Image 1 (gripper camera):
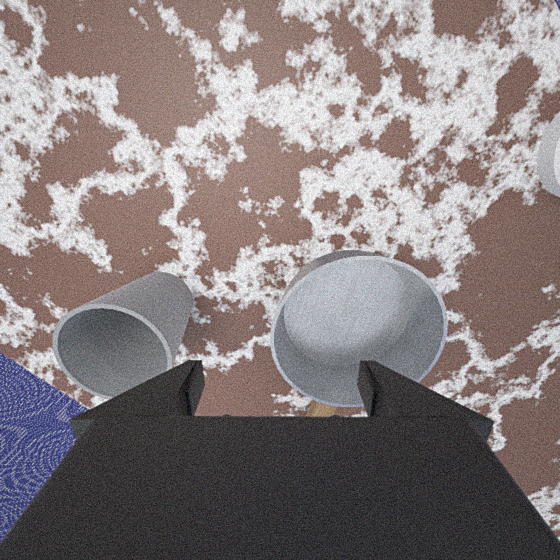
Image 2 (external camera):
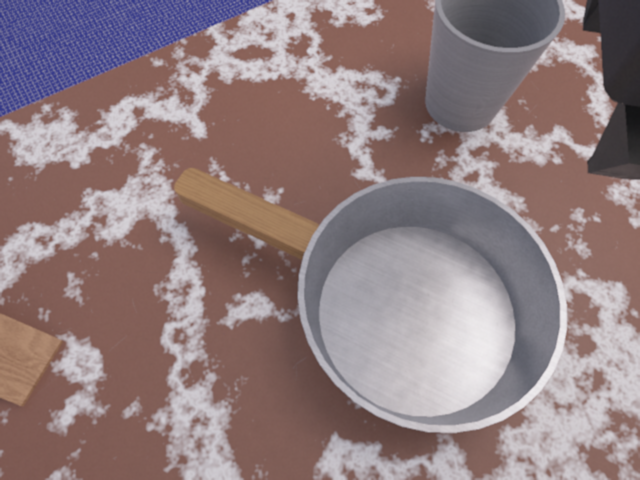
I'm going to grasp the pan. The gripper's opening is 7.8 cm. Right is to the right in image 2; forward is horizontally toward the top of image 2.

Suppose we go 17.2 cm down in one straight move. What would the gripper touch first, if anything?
The pan
